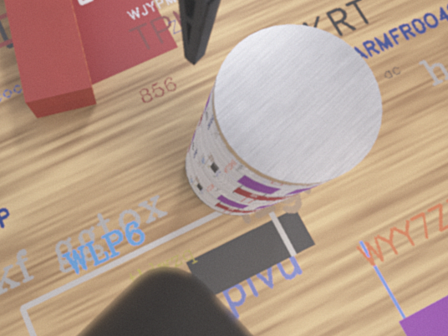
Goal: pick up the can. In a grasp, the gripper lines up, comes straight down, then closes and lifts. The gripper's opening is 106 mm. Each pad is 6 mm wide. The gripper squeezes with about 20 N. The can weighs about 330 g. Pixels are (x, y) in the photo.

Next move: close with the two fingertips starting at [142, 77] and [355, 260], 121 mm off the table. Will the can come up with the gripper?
No
